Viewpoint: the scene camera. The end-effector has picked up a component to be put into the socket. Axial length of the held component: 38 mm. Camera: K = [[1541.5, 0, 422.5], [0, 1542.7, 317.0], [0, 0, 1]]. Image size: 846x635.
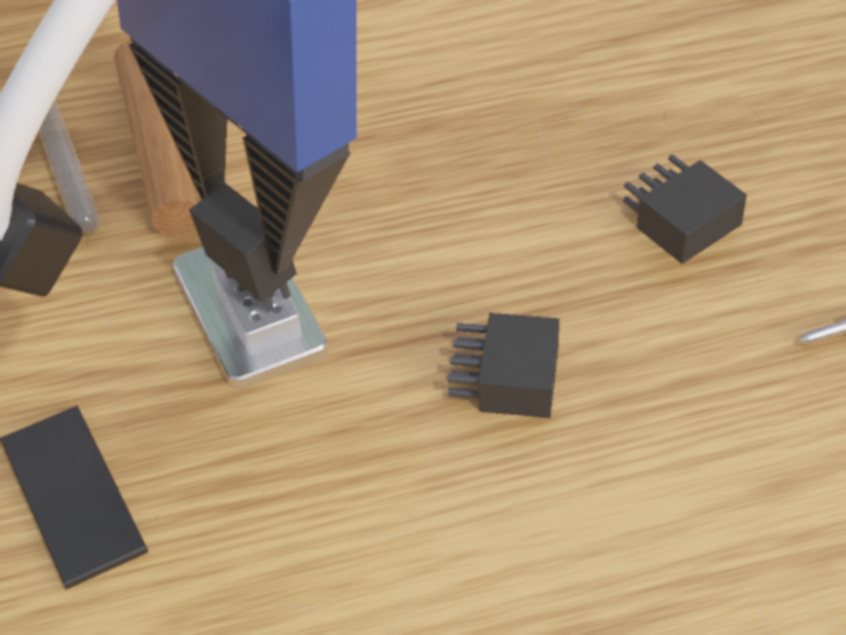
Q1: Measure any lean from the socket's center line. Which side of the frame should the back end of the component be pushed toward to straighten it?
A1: Right
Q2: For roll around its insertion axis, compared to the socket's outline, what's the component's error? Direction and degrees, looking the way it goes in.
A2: Counterclockwise 17.7°
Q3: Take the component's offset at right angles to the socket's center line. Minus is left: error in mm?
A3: 2 mm
